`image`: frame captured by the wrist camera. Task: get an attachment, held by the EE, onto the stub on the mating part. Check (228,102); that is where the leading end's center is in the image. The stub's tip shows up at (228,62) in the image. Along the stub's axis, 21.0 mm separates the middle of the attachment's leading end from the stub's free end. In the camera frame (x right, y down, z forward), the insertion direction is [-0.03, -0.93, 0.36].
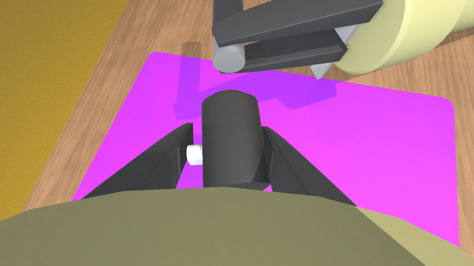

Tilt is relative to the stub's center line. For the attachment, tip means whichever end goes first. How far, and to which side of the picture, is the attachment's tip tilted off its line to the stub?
3° to the left
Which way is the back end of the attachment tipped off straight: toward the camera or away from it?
The back end is tipped toward the camera.
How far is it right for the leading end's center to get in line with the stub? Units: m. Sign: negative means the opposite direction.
0.001
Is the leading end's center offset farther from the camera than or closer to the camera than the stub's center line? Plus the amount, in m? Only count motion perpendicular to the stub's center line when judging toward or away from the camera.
0.016 m farther
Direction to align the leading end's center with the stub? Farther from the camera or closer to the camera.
Closer
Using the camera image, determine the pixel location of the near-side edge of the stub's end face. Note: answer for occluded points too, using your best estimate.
(228,50)
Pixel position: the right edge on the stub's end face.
(245,62)
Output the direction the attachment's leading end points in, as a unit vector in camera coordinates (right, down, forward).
[-0.09, -0.91, 0.40]
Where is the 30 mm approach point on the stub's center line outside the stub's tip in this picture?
(229,101)
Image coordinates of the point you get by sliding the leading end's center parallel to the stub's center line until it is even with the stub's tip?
(228,77)
